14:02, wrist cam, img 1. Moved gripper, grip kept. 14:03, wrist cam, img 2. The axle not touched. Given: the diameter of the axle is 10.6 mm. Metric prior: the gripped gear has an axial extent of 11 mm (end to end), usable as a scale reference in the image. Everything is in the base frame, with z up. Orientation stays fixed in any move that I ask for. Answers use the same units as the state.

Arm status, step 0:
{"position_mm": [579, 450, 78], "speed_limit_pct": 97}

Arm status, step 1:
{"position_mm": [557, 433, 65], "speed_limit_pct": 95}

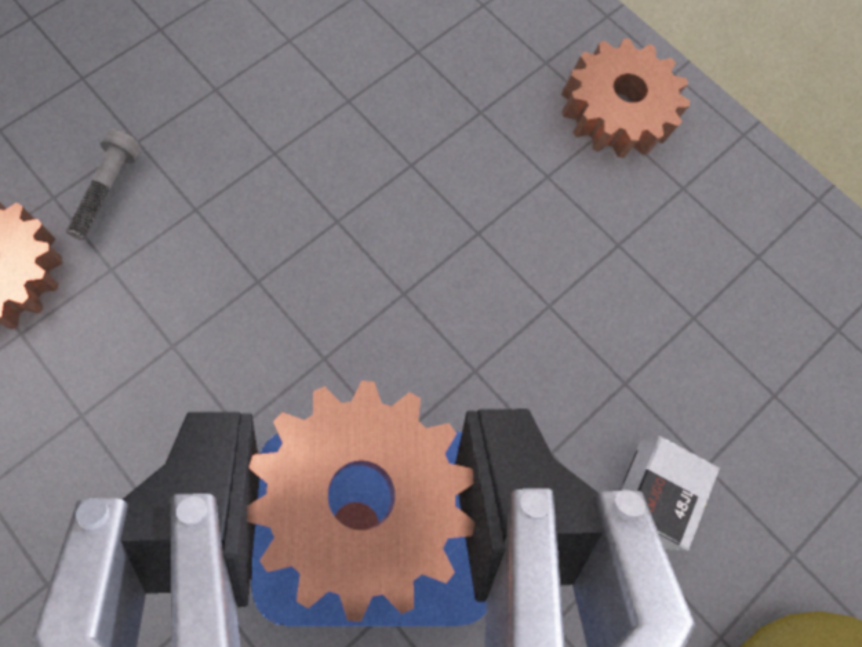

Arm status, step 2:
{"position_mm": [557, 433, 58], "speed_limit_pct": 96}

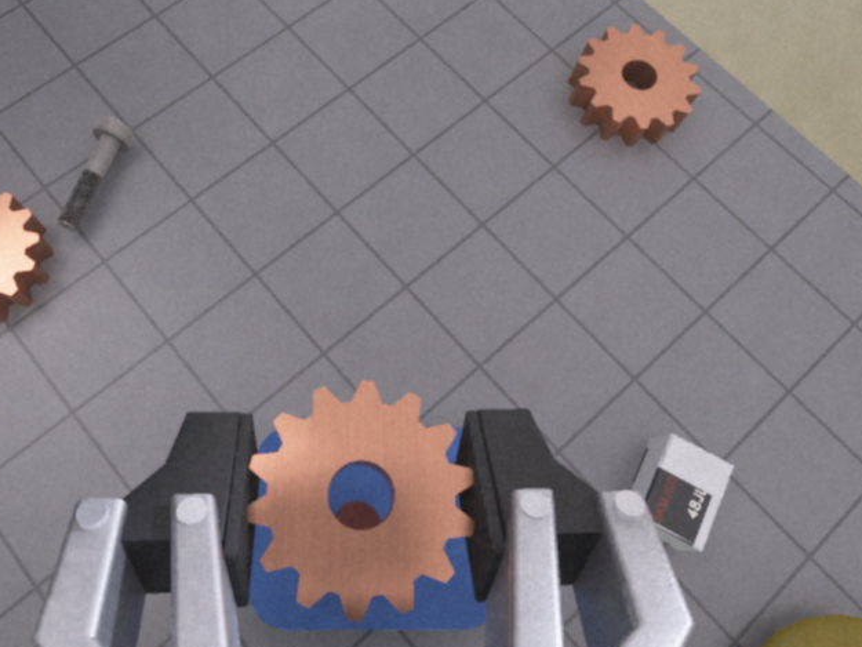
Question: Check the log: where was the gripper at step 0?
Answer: [579, 450, 78]

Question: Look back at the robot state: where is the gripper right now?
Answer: [557, 433, 58]

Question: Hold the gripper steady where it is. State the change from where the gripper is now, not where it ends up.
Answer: [0, 0, 0]
